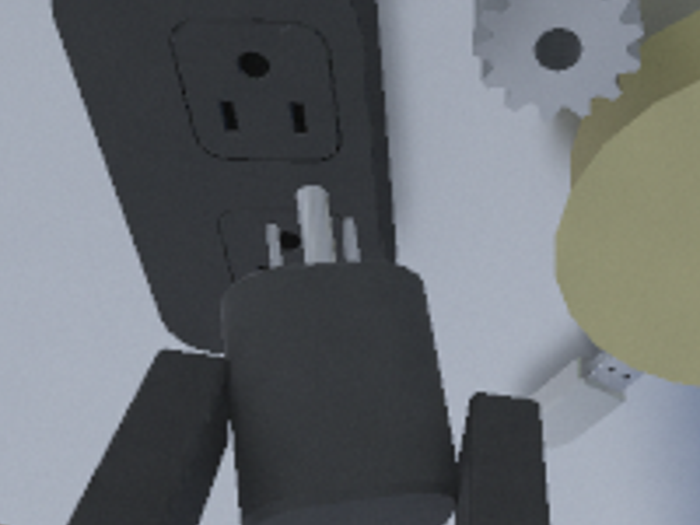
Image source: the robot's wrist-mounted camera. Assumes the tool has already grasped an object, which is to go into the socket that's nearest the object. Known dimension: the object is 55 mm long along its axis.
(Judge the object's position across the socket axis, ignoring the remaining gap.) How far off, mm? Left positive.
-13 mm

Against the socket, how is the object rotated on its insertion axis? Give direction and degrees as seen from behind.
Clockwise 8°

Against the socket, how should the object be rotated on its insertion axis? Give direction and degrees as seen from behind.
Anticlockwise 8°

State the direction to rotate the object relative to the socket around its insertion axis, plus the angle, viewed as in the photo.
counterclockwise, 8°

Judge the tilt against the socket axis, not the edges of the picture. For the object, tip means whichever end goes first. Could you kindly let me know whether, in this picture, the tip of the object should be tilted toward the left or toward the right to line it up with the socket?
The tip should be tilted toward the right.

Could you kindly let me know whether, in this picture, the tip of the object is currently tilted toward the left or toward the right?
The tip is tilted toward the left.

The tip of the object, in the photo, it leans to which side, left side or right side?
left

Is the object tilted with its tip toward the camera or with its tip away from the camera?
It's tilted 11° with its tip toward the camera.
